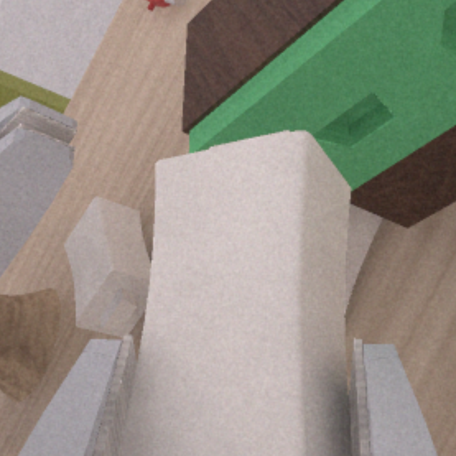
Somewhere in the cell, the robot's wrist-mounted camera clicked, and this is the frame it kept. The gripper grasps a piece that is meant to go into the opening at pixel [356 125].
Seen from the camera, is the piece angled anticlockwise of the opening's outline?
No
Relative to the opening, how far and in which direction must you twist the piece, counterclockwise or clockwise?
Twist it 26° counterclockwise.
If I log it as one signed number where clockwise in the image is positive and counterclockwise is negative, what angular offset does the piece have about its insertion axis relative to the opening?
26°
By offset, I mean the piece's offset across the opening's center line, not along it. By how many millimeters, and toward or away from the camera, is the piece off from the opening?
14 mm toward the camera.
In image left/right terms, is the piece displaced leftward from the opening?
Yes
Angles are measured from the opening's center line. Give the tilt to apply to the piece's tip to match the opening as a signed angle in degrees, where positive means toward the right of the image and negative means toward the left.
-5°
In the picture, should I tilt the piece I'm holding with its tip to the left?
Yes
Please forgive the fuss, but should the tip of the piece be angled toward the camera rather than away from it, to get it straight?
No
